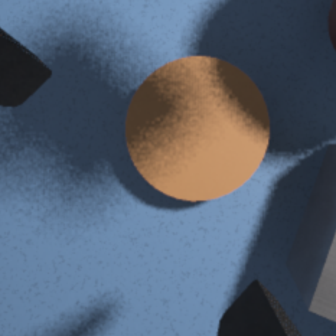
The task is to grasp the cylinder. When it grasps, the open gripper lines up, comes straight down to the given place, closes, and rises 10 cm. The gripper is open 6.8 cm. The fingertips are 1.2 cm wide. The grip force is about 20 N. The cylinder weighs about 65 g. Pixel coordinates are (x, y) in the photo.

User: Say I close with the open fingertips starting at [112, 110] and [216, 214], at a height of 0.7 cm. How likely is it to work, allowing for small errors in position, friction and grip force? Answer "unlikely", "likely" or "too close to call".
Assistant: too close to call
